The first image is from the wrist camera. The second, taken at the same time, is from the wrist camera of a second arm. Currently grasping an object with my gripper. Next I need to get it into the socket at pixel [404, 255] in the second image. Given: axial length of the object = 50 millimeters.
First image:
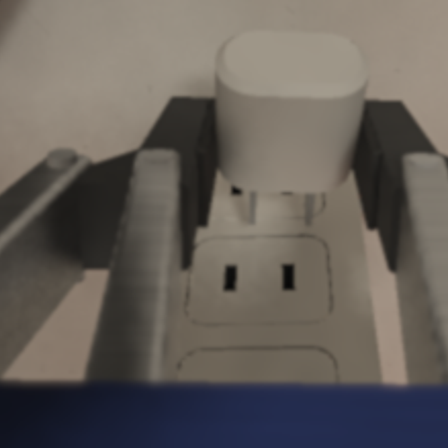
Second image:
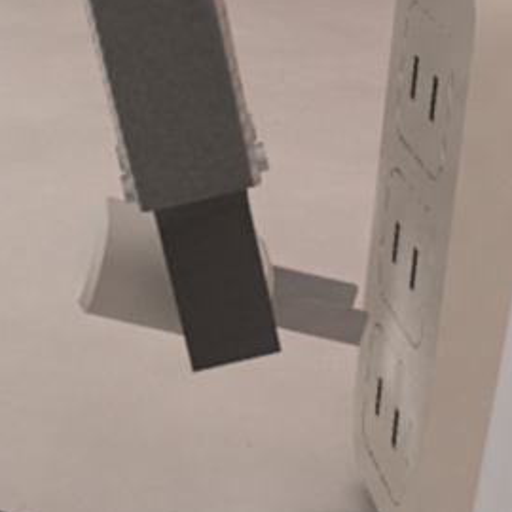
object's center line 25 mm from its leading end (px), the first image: (285, 145)
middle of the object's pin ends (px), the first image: (280, 214)
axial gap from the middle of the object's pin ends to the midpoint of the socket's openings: 6 mm
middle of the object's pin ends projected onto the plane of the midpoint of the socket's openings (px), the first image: (280, 232)
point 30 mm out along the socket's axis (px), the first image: (253, 173)
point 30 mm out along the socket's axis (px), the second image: (234, 253)
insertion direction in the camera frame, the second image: [0.99, 0.02, 0.12]

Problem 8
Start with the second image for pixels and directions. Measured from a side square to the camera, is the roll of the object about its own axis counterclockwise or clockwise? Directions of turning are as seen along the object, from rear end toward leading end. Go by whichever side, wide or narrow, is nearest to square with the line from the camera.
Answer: clockwise
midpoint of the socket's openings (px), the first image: (259, 277)
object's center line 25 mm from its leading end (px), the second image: (225, 283)
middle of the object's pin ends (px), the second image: (359, 315)
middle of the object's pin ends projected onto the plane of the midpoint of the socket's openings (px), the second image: (390, 315)
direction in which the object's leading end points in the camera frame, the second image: [0.97, 0.23, 0.12]

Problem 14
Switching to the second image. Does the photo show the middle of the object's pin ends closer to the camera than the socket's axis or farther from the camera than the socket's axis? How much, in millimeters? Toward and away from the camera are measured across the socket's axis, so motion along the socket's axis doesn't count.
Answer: 9 mm farther

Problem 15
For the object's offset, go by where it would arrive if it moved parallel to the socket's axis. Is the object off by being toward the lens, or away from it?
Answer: Away from the lens, 9 mm.

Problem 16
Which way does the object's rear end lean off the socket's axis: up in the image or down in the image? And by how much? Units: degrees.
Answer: 12.4° up

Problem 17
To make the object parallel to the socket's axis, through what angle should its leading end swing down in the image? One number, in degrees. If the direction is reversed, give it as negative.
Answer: -12.4
